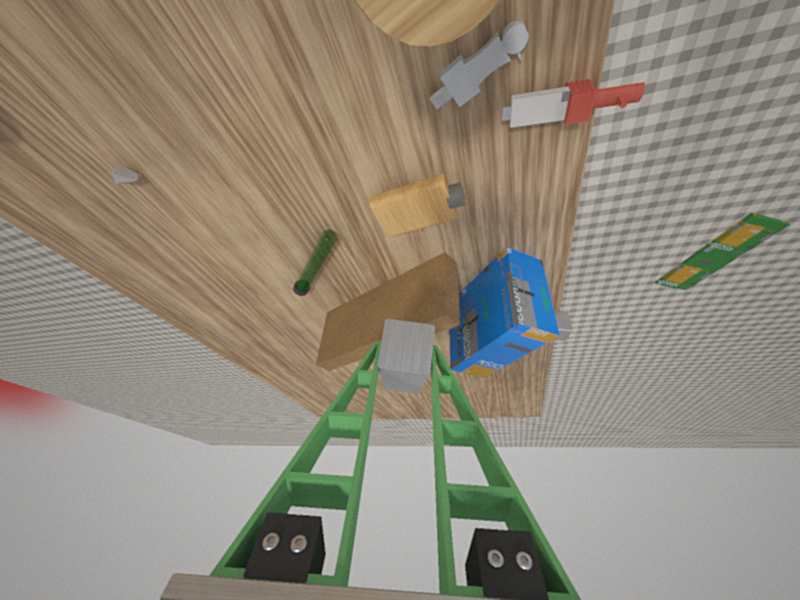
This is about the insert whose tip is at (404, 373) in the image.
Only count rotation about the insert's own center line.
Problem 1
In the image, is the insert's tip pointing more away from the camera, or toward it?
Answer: Away
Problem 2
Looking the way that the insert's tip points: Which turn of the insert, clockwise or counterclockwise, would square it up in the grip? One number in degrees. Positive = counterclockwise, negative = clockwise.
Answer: 4
